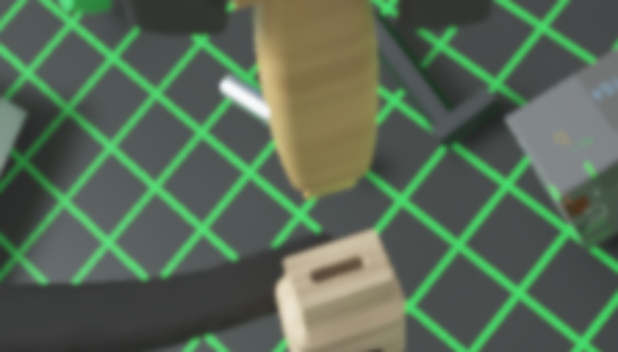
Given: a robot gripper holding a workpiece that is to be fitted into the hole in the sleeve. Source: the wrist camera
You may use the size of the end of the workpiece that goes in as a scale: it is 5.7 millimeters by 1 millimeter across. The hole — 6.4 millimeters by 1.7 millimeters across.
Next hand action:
Shift the workpiece 2.5 mm toward the viewer. Then guide it straight in.
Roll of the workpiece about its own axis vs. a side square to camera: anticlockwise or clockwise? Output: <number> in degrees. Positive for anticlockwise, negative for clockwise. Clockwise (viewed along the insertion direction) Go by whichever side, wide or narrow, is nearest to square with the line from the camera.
13
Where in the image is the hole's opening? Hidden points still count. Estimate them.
(338, 268)
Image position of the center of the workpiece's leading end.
(331, 188)
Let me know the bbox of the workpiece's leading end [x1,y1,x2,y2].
[304, 177, 357, 201]
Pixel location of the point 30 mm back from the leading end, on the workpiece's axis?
(315, 33)
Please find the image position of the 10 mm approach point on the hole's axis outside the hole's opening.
(334, 232)
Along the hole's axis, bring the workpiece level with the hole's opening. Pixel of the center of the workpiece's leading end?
(336, 248)
